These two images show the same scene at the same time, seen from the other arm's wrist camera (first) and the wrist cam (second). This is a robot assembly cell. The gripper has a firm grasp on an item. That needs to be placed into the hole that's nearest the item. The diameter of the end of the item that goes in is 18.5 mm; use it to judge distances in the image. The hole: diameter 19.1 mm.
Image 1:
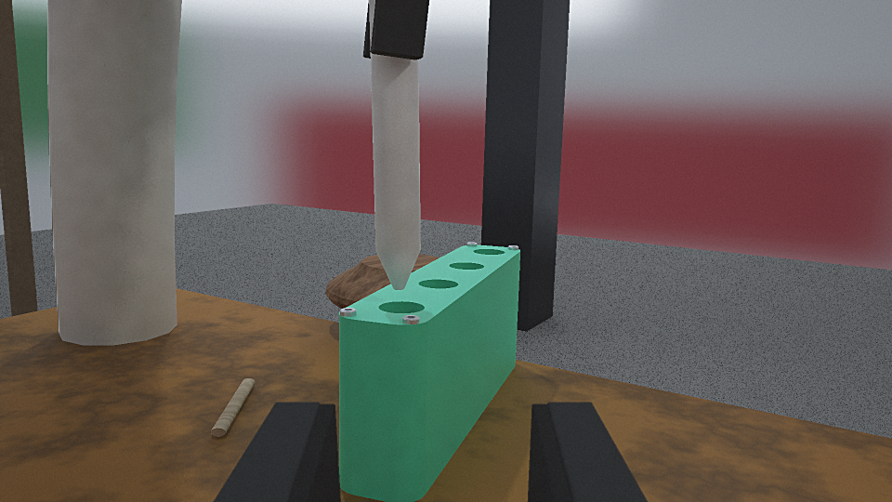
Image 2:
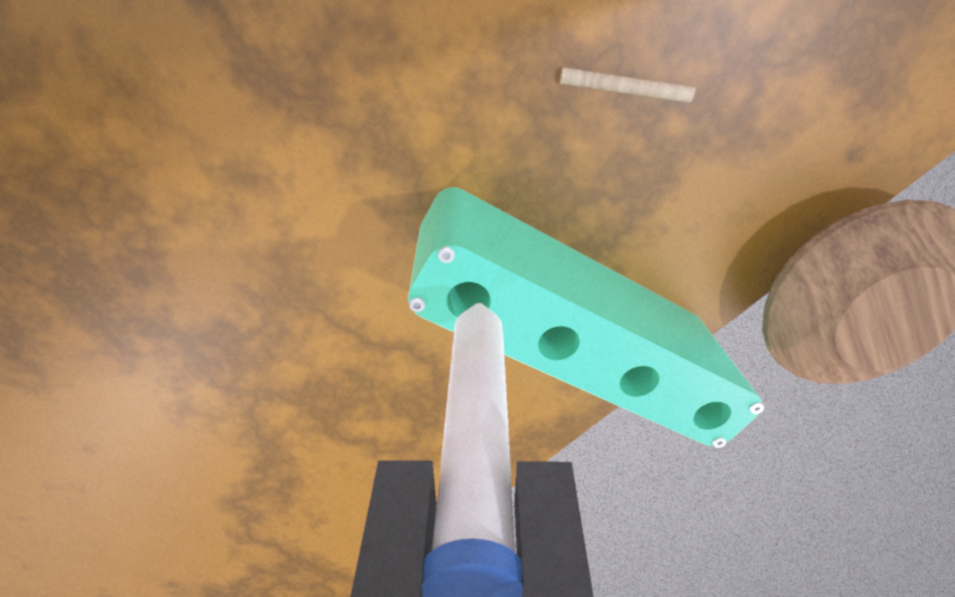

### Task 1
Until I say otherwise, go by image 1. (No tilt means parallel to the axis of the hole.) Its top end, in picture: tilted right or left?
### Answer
left

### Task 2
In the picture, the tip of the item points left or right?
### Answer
right

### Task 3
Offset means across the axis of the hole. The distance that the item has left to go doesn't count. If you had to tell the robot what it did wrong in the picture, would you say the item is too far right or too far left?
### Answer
I'd say it's too far left.

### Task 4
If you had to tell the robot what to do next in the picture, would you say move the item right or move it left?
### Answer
I'd say move it right.

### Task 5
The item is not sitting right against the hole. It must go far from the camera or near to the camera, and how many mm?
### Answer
Near to the camera, by 4 mm.

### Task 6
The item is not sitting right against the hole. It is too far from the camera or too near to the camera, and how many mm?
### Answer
Too far from the camera, by 4 mm.

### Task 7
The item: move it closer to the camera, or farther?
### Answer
Closer

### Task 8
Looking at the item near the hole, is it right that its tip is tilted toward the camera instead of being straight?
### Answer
No

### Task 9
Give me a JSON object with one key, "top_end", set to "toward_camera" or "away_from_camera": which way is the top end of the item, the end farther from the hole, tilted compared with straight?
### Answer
{"top_end": "toward_camera"}
